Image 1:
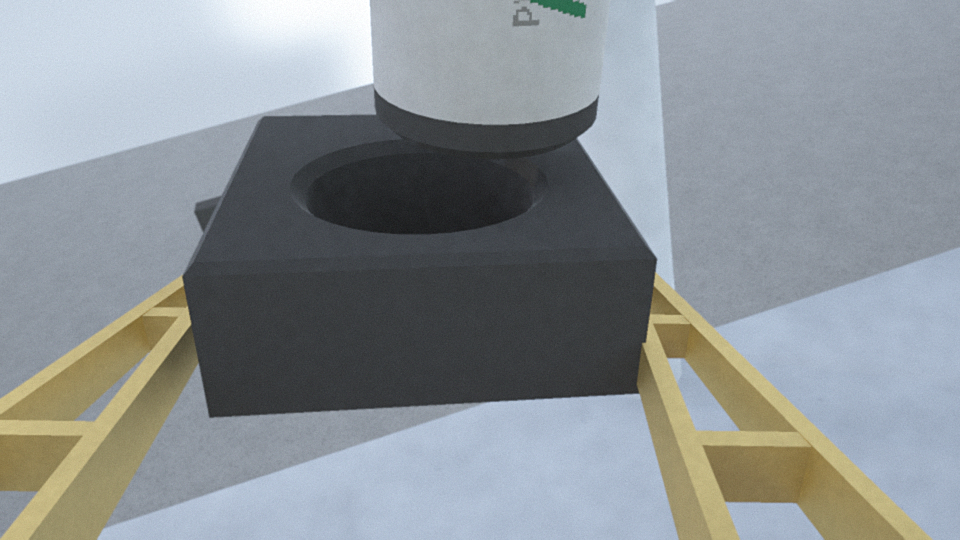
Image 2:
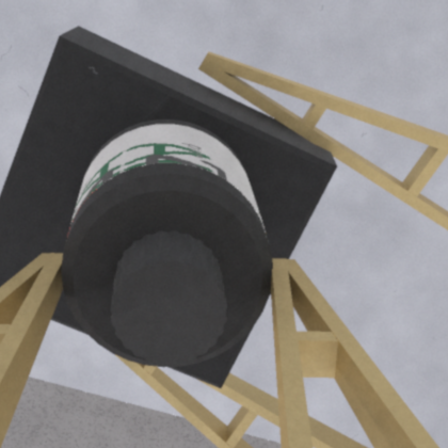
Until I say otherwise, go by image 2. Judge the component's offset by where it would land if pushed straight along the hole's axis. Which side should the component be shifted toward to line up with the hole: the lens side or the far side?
the far side

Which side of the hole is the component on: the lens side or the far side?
the lens side

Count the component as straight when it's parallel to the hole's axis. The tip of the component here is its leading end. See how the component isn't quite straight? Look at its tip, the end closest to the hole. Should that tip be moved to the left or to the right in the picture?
Right

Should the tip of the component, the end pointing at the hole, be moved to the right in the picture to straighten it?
Yes
